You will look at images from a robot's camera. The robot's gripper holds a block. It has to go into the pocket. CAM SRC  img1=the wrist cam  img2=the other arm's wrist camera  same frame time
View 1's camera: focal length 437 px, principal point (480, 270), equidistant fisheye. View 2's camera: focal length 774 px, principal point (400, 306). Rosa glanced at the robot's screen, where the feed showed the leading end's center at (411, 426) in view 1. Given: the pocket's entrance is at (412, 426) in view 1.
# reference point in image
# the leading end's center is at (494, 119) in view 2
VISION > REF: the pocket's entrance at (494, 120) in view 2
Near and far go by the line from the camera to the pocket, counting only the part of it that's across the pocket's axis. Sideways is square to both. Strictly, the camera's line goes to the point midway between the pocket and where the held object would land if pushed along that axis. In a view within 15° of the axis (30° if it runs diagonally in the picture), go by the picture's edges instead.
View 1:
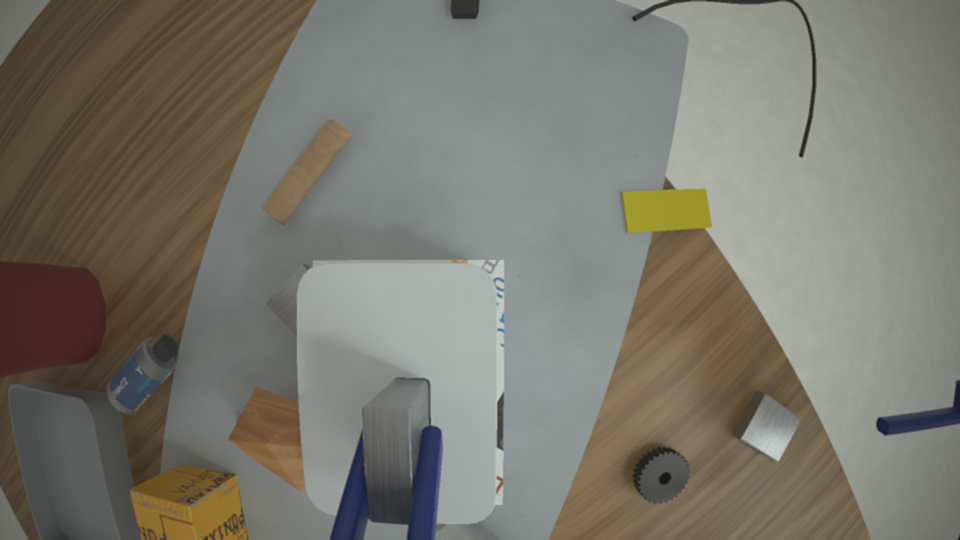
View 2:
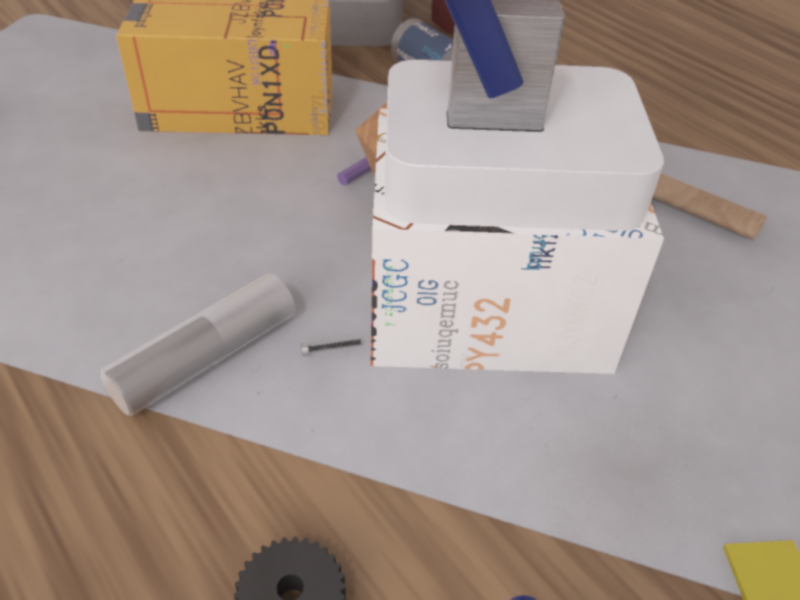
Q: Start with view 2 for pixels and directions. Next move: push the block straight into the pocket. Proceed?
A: Yes. It's lined up and straight, so guide it straight in.
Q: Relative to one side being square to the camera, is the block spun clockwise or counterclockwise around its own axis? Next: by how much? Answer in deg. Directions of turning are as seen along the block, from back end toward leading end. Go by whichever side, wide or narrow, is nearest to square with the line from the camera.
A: Counterclockwise, 9 deg
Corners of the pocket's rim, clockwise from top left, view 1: (392, 377), (430, 378), (431, 472), (395, 470)
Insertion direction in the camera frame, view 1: [0.00, 0.08, 1.00]
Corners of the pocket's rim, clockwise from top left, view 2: (446, 108), (540, 112), (544, 132), (447, 128)
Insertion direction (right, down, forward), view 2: [-0.04, 0.70, 0.71]
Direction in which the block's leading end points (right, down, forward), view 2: [-0.03, 0.70, 0.72]
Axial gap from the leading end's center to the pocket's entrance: 0 mm
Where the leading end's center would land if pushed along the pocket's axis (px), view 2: (494, 120)
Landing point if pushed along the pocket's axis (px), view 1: (411, 426)
